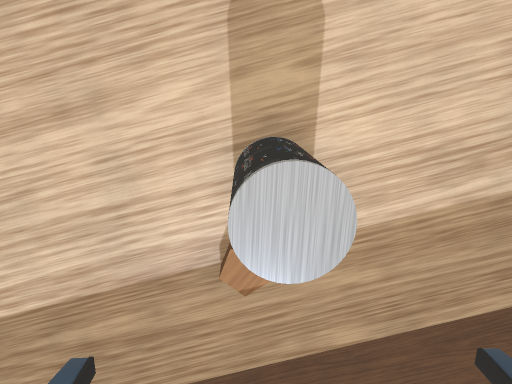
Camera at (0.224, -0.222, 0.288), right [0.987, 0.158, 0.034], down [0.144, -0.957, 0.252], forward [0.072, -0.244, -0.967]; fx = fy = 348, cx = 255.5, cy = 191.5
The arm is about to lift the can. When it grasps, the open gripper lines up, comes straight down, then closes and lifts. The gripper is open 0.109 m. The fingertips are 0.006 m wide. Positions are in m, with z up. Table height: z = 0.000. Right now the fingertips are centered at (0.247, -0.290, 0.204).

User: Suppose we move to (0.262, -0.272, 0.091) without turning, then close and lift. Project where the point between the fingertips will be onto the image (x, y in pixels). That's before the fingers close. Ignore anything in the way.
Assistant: (295, 198)

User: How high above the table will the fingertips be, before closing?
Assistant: 0.091 m

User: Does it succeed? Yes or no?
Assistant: Yes
